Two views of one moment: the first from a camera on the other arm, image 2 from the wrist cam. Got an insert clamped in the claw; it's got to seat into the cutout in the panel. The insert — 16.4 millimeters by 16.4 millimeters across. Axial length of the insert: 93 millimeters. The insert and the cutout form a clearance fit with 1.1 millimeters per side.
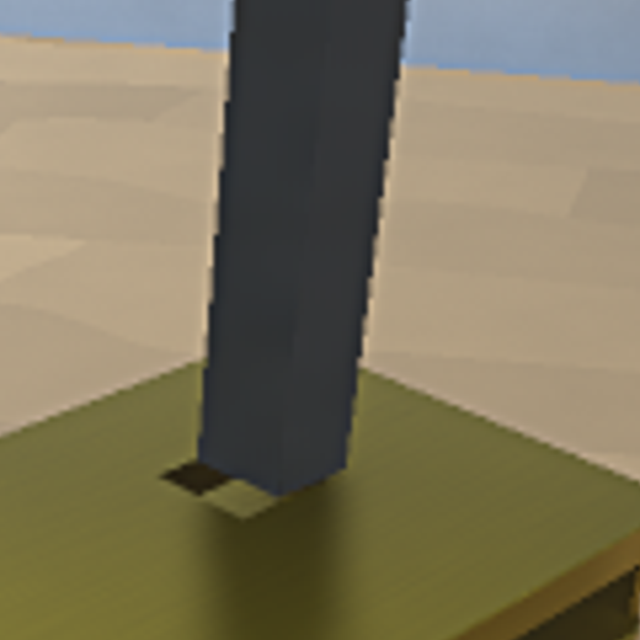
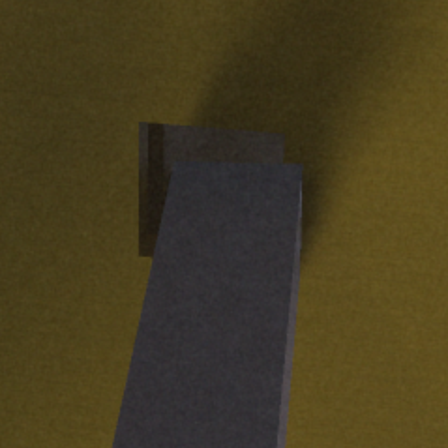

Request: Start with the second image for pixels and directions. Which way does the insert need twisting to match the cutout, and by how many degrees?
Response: Clockwise, 2°
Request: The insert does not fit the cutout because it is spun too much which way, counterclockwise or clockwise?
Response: counterclockwise
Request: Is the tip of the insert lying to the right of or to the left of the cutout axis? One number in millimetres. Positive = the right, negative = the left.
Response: 4.5
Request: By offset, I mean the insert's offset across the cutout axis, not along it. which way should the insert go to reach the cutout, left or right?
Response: left
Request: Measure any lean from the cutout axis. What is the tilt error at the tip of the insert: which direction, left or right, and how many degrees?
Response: Left, 4°
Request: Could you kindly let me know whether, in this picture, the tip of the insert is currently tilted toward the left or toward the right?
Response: The tip is tilted toward the left.
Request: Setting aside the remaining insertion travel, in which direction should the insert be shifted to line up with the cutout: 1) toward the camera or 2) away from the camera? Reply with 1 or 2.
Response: 1
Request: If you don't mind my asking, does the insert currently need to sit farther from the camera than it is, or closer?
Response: closer
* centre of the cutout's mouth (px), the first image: [242, 477]
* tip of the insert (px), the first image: [271, 464]
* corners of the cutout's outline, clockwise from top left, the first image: [156, 475], [241, 439], [327, 479], [243, 519]
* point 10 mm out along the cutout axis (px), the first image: [243, 417]
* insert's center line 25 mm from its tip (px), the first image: [288, 307]
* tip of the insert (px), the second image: [238, 222]
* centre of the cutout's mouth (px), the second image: [209, 196]
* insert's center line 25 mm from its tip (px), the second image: [223, 320]
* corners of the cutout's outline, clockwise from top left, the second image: [139, 121], [284, 133], [276, 268], [138, 256]
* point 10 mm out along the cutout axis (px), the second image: [198, 230]
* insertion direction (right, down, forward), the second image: [0.15, -0.64, 0.76]
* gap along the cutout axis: 1.8 mm
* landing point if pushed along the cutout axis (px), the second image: [239, 216]
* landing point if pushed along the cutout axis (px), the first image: [271, 474]
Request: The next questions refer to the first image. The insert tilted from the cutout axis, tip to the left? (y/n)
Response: yes
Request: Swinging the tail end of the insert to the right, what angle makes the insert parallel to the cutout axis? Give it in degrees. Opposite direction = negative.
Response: -4
